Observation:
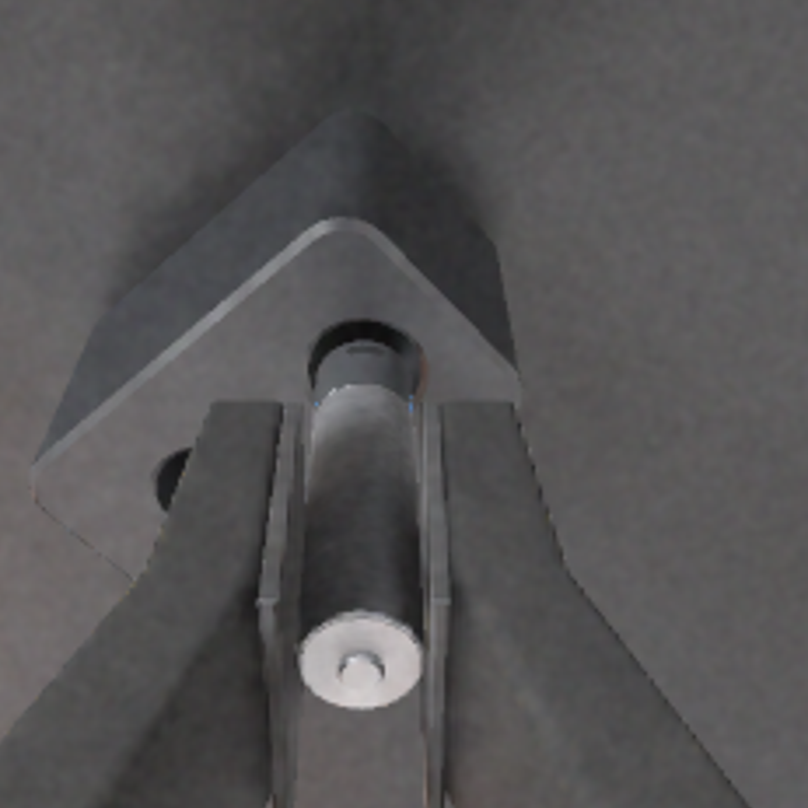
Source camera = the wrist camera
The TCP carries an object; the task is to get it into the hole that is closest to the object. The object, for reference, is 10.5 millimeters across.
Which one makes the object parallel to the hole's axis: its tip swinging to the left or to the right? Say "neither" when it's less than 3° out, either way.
neither
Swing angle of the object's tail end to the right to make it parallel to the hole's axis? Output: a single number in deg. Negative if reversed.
-1
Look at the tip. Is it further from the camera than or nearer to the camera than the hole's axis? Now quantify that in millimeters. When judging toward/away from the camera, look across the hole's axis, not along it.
2.1 mm nearer
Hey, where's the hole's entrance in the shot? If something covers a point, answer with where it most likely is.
[364, 374]
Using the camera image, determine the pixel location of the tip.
[363, 380]
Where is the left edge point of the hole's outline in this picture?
[307, 372]
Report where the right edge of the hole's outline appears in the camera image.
[421, 376]
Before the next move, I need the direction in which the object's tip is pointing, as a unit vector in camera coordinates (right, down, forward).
[-0.01, -0.51, 0.86]
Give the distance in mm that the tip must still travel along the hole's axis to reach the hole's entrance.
4.9 mm
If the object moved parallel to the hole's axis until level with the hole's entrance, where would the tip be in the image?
[364, 358]
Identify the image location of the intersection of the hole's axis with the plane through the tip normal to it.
[364, 396]
